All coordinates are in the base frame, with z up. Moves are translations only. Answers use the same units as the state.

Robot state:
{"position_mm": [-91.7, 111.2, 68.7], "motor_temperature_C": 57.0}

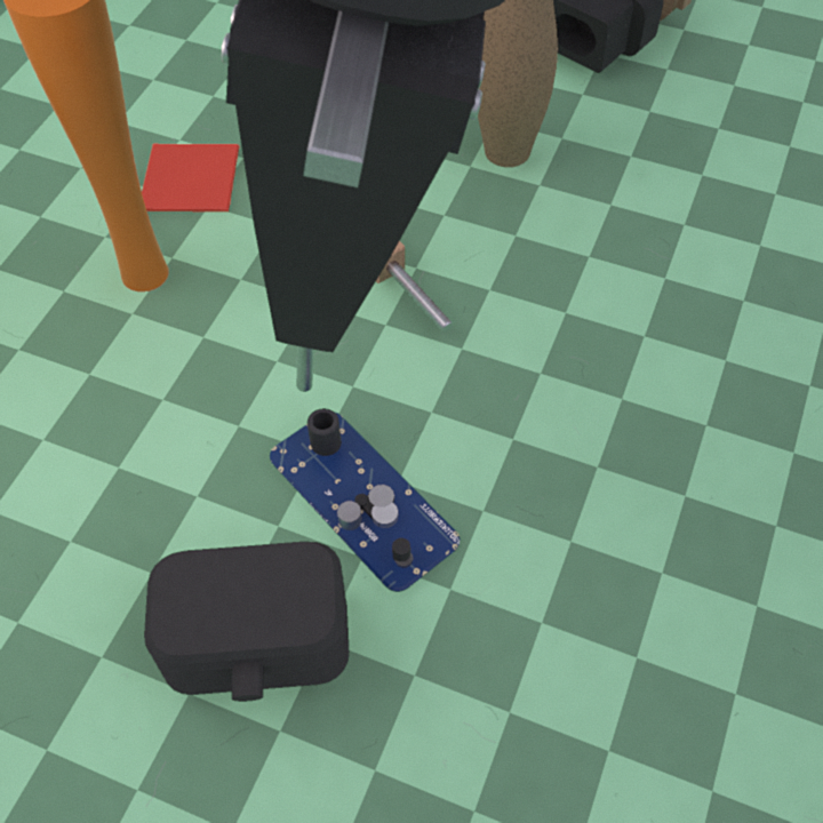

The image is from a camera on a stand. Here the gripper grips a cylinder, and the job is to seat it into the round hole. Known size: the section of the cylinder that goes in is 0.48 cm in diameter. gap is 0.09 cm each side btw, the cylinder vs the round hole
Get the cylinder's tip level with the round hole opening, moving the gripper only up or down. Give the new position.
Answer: [-91.7, 111.2, 50.5]
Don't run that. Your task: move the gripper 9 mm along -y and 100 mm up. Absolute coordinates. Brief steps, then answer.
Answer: Now at [-91.7, 111.2, 68.7]
Move by [0.0, -9.0, 100.0]
x: -91.7 + 0.0 = -91.7
y: 111.2 - 9.0 = 102.2
z: 68.7 + 100.0 = 168.7
So: [-91.7, 102.2, 168.7]
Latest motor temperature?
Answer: 57.0 C
